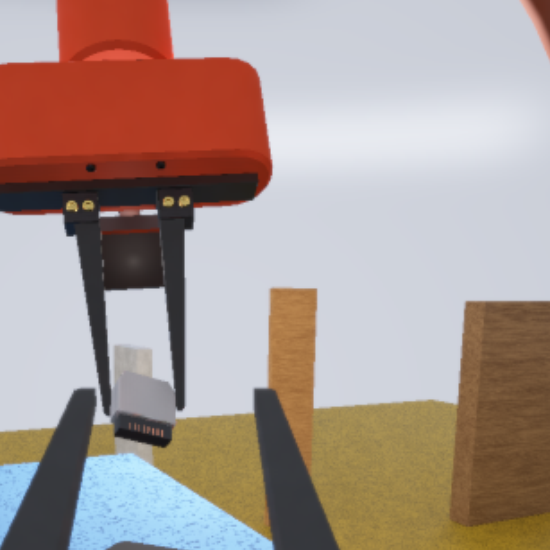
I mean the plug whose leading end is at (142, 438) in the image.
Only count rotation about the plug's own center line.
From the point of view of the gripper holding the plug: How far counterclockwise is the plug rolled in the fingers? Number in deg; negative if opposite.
24
